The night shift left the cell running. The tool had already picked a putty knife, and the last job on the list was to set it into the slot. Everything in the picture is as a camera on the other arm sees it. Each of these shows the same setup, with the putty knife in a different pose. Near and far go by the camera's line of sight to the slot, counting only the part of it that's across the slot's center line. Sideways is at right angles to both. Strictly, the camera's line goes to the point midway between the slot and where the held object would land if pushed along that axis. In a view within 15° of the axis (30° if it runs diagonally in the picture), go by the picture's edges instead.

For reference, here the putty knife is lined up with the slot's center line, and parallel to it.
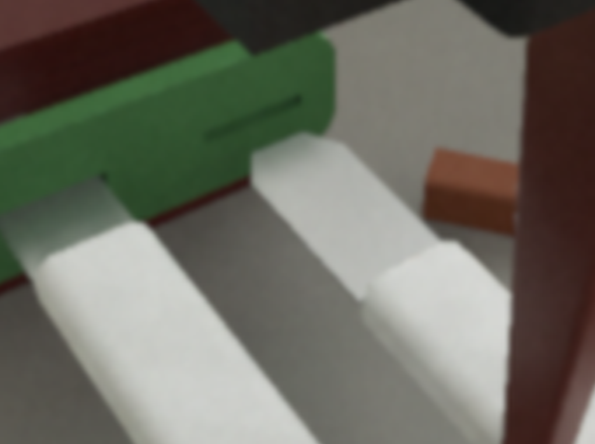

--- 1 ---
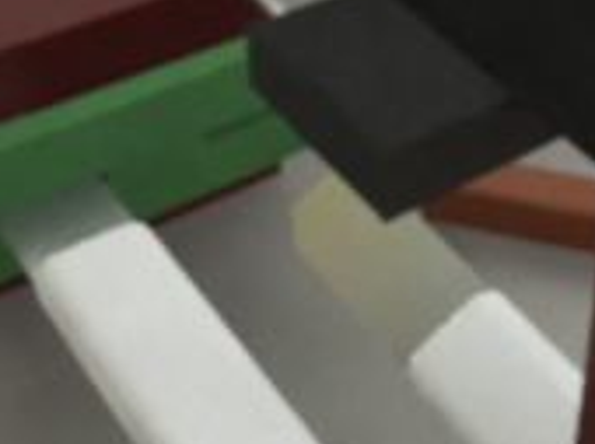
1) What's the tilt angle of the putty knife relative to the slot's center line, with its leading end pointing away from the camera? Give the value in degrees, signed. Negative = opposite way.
-2

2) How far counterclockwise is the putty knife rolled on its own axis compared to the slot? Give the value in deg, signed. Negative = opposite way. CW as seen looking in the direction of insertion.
30

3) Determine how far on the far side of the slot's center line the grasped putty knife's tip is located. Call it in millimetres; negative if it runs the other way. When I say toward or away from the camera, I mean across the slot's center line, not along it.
1.7
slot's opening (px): (254, 118)
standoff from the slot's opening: 23.9 mm

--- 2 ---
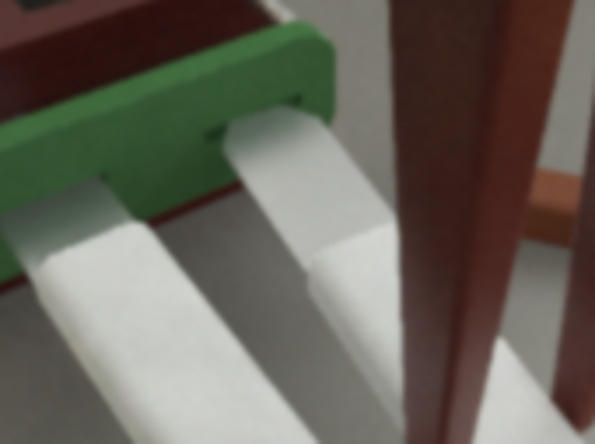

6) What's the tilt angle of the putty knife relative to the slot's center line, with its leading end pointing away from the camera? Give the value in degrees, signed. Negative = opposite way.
3

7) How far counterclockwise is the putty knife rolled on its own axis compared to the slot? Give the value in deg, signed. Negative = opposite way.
0

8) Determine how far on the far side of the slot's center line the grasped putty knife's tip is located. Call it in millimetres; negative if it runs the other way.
-2.2
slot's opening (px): (254, 118)
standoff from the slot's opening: 1.4 mm

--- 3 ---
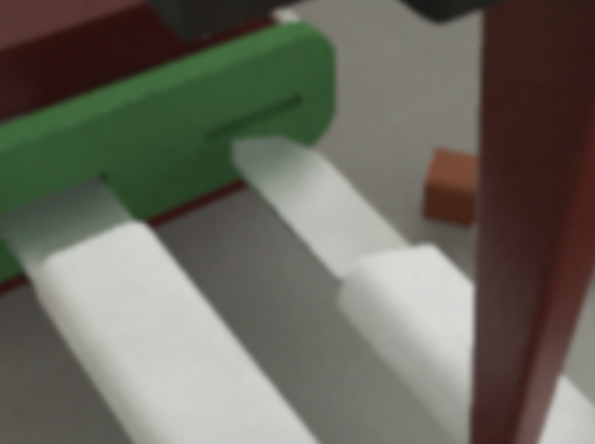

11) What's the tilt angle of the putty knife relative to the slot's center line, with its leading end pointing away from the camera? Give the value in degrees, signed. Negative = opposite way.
0

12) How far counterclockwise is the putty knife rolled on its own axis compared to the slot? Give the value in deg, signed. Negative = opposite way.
-21
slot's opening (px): (254, 118)
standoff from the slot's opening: 5.9 mm

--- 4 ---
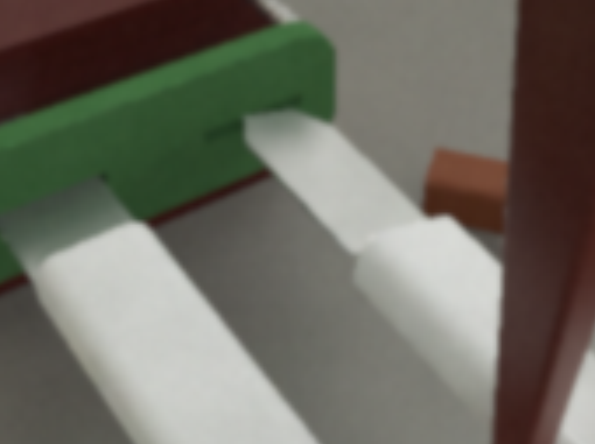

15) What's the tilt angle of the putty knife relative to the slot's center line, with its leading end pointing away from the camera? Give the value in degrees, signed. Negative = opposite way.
0

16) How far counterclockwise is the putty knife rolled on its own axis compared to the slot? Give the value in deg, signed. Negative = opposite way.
-18

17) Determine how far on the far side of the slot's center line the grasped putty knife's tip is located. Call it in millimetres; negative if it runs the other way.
-5.6
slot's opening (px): (254, 118)
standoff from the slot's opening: 6.9 mm

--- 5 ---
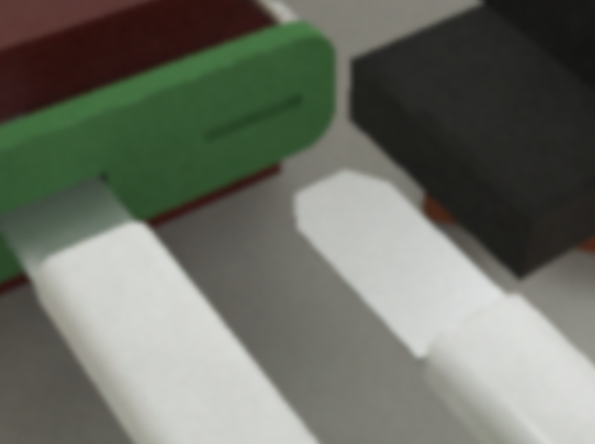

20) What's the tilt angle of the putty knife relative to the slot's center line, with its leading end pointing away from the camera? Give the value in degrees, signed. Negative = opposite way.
-3

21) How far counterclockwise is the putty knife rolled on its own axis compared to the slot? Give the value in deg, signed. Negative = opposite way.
0

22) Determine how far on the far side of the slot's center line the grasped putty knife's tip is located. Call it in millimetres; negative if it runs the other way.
-2.3
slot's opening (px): (254, 118)
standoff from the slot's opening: 27.2 mm

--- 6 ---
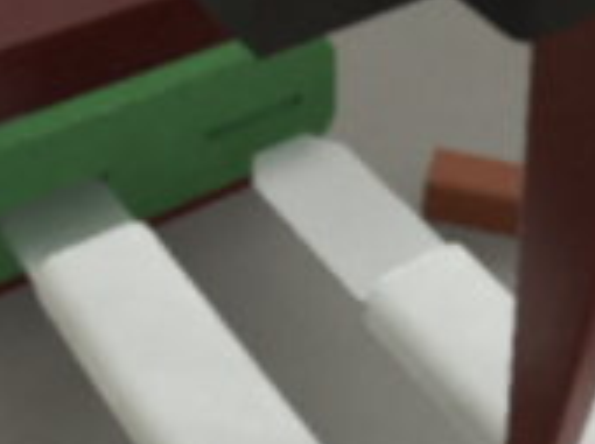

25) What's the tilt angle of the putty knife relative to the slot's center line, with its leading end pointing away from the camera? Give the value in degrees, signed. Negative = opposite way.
0

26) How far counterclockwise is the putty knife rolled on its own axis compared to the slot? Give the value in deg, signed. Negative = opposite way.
0

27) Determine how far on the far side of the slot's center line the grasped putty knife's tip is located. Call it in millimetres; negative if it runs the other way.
-0.1
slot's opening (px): (254, 118)
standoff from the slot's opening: 10.6 mm

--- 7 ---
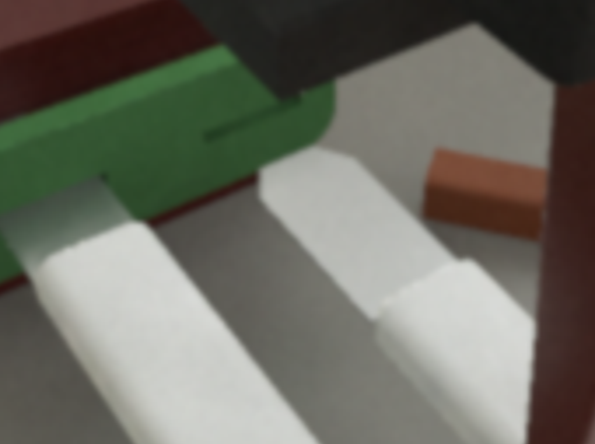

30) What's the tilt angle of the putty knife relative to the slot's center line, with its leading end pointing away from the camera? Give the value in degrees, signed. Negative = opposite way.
0

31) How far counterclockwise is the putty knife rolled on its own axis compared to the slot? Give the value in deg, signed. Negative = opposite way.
0

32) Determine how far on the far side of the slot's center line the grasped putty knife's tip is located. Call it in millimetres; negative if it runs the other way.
-1.8
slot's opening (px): (254, 118)
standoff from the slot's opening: 16.1 mm
